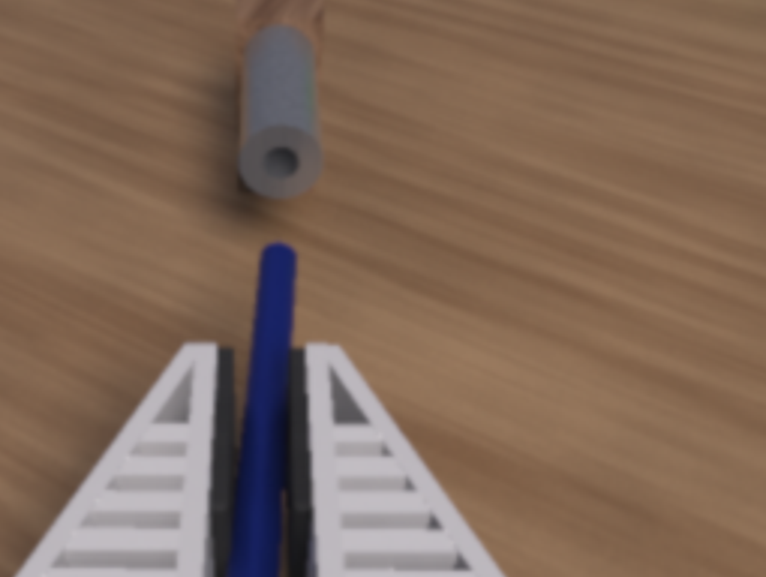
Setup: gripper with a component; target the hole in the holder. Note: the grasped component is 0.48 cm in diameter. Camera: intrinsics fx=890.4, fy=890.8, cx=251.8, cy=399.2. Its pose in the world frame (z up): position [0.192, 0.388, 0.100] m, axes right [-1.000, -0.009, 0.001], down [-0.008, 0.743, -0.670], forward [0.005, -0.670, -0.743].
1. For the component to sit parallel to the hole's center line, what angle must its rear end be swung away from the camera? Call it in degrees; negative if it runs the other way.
1.4
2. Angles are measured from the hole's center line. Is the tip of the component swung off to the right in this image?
Yes.
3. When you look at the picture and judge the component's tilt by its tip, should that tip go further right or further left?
The tip should go further left.
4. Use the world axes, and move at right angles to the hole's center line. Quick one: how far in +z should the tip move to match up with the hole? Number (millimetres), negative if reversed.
-2.5
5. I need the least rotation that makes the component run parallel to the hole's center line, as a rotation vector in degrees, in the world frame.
[-1, 0, 3]
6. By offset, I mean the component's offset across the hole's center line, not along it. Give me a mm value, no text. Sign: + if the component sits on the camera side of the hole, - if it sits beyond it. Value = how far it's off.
2.6
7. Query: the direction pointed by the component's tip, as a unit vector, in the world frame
[-0.06, -1.00, -0.02]
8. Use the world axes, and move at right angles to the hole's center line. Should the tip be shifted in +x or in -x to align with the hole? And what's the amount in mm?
-x, 0.7 mm
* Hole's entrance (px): (280, 163)
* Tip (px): (278, 257)
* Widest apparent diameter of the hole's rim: 37 px
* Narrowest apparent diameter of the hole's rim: 31 px
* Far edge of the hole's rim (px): (281, 178)
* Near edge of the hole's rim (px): (280, 146)
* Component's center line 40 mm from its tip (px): (257, 519)
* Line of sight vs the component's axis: 37.7°
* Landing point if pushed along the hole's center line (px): (276, 147)
